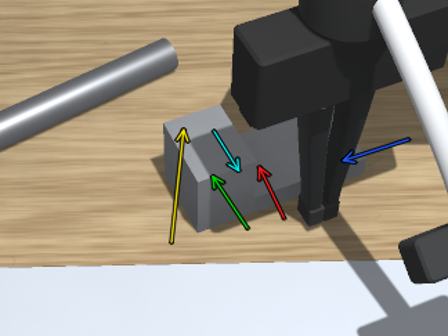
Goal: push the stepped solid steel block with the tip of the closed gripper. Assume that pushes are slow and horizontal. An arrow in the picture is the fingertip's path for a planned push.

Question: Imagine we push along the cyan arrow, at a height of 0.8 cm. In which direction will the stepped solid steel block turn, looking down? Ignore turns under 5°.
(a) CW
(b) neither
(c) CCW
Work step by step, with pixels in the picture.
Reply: The push goes from (213, 130) to (238, 170).
In the picture, it goes mostly down.
The center of mass is at (241, 163). Projected to the push's height, it's at (240, 175).
The push's line passes through the center of mass.
Pushing down, through the center of mass, slides it with almost no turn.
Answer: b
